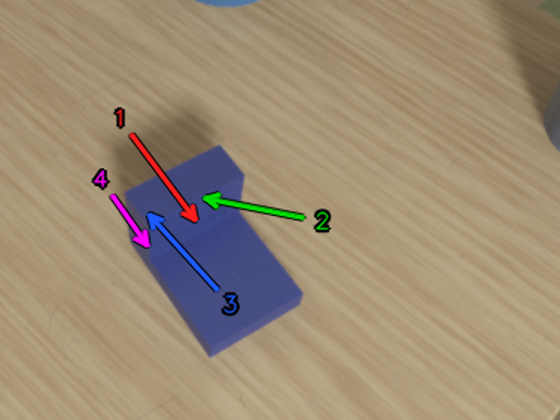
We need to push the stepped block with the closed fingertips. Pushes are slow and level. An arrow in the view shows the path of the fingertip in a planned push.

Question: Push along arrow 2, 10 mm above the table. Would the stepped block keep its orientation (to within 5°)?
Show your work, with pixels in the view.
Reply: The push goes from (302, 217) to (205, 198).
In the view, it goes mostly left.
The center of mass is at (201, 240). Projected to the push's height, it's at (201, 246).
The push's line passes above the center of mass.
Pushing left, above the center of mass, turns it counterclockwise.
Answer: No.
